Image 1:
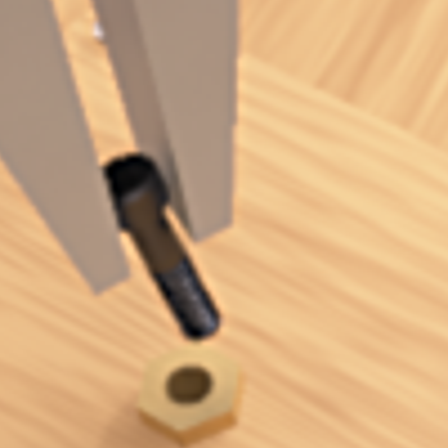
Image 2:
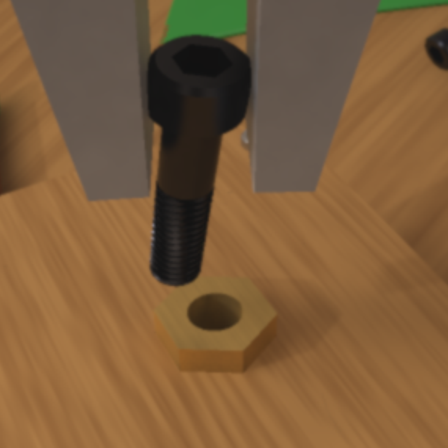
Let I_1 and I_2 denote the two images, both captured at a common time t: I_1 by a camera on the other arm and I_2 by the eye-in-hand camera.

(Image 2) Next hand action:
Tilt the grasped bolt's tail end 7° to the left and 10° away from the viewer, pivoting on its tip. Move the grasped bolt 3.6 mm to the right and 1.0 mm away from the viewer. Then guide it straight in.
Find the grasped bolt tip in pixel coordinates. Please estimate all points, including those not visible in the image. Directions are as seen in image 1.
(202, 326)
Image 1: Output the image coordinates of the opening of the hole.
(188, 385)
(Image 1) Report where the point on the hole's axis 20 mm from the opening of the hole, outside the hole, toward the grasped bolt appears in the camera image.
(155, 273)
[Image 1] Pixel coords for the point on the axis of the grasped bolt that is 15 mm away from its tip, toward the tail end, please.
(152, 234)
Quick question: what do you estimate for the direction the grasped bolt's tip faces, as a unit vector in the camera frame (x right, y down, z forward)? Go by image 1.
[0.32, 0.67, 0.67]
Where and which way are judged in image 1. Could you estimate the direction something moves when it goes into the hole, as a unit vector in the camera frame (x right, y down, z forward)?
[0.13, 0.63, 0.77]
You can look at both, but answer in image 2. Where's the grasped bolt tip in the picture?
(175, 267)
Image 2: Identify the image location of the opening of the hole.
(214, 311)
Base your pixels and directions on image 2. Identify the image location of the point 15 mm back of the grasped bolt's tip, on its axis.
(189, 149)
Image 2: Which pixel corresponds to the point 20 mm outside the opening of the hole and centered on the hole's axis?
(211, 141)
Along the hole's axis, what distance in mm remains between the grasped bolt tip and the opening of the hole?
6.9 mm
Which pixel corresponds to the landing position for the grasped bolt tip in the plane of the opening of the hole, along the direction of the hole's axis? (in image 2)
(178, 320)
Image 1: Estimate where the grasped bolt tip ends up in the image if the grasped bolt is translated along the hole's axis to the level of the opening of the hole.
(213, 363)
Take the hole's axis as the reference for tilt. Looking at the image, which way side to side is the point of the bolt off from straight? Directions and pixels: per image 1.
Right
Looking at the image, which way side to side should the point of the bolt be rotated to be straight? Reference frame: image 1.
Left
